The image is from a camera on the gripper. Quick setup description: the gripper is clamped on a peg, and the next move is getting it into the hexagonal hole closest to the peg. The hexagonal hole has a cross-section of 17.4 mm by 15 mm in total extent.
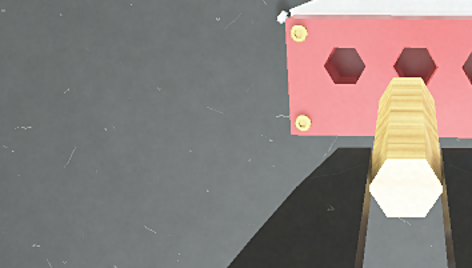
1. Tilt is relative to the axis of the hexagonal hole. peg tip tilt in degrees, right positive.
-2

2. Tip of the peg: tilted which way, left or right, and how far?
2° to the left

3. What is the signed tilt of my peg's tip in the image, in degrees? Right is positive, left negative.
-2°

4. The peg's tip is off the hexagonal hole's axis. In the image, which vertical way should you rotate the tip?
Down

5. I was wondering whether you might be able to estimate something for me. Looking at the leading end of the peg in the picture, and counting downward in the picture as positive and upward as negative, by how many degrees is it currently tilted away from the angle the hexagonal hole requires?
-7°

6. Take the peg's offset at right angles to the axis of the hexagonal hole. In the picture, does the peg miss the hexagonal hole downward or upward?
It misses upward in the picture.
